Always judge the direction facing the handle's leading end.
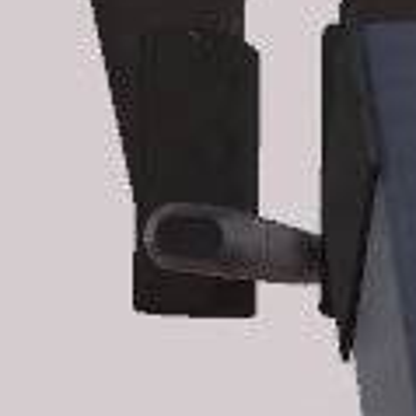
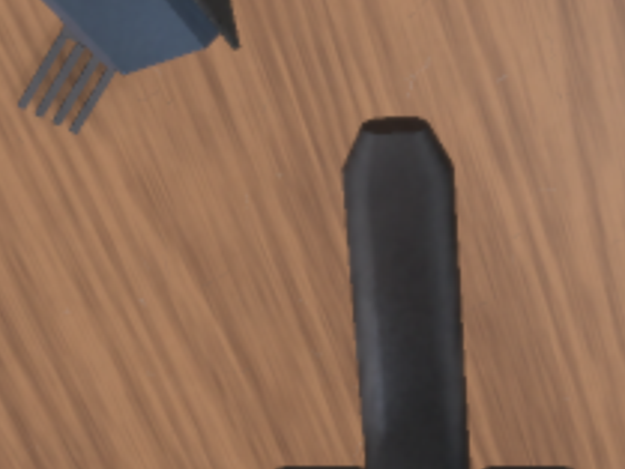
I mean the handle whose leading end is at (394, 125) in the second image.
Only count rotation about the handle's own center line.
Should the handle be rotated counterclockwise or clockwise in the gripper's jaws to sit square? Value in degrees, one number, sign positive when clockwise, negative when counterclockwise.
-4
